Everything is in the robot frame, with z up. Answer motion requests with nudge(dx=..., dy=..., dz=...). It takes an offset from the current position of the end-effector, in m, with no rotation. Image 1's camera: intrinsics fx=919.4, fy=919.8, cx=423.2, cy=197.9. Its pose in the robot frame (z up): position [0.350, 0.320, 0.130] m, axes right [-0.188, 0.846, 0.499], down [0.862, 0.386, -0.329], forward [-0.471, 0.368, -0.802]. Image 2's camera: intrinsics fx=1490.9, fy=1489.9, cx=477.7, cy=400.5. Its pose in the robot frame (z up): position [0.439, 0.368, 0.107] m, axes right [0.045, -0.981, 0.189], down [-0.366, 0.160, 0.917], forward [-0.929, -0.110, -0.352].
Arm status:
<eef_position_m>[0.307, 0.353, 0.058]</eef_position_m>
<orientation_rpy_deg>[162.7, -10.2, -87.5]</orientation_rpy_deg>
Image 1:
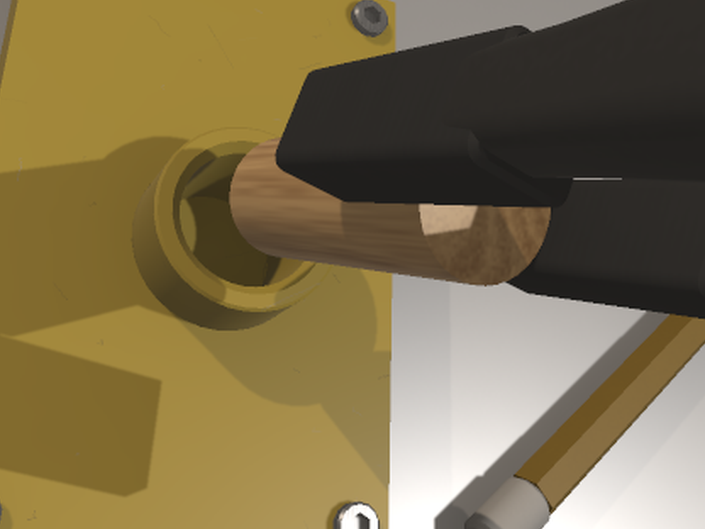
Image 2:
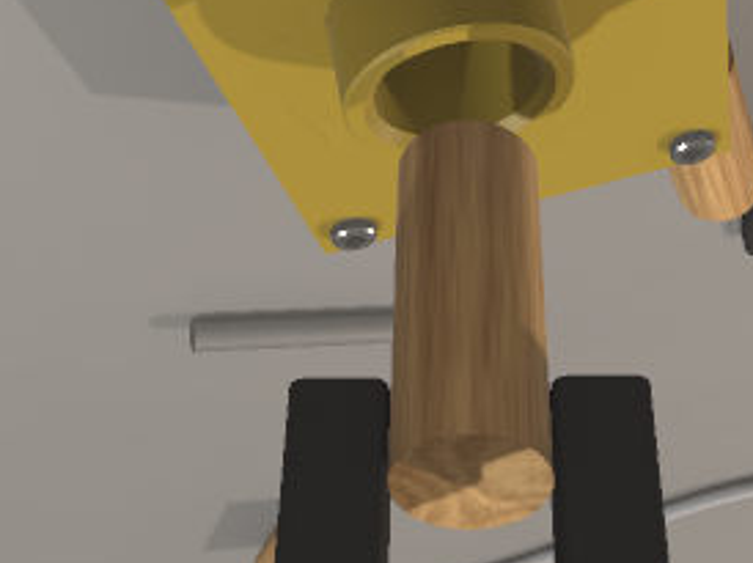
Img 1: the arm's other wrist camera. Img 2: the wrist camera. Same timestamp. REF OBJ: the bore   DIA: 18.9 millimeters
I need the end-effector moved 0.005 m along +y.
nudge(dx=0.000, dy=0.005, dz=0.000)
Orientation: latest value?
[162.7, -10.2, -87.5]
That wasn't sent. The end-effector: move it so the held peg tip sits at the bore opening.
nudge(dx=0.000, dy=-0.001, dz=-0.010)
